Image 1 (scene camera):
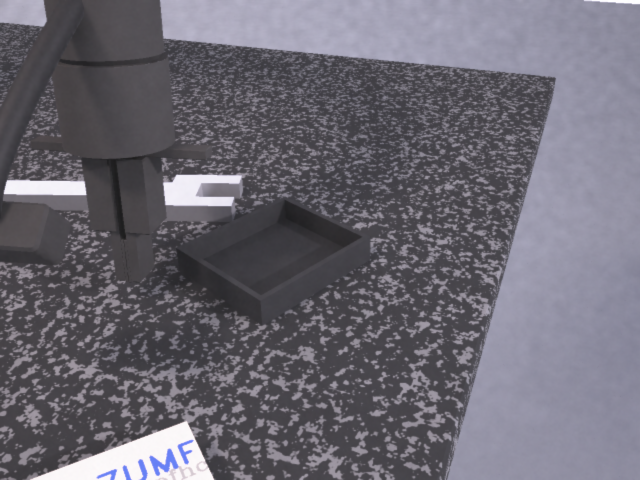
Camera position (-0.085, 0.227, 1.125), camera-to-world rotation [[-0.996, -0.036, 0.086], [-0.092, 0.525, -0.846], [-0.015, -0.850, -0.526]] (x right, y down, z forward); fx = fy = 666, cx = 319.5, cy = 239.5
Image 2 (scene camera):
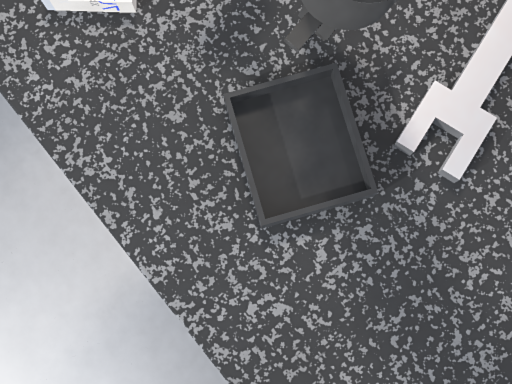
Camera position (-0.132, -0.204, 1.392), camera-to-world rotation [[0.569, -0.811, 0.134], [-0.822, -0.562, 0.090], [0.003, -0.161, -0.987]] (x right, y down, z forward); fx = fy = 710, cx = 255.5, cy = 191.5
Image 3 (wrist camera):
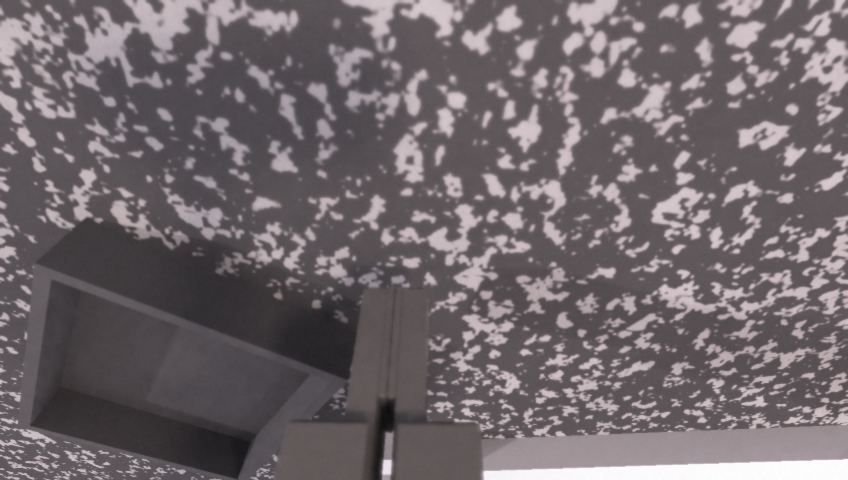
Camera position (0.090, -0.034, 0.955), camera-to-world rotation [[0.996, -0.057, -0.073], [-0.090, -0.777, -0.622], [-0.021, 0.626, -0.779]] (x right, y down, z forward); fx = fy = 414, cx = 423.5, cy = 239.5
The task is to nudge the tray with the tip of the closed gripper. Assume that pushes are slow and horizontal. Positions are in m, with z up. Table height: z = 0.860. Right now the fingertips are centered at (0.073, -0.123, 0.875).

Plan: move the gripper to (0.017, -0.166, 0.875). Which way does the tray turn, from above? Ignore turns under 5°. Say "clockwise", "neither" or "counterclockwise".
clockwise

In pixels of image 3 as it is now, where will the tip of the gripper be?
(258, 397)

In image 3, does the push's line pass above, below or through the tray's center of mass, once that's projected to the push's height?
Below it
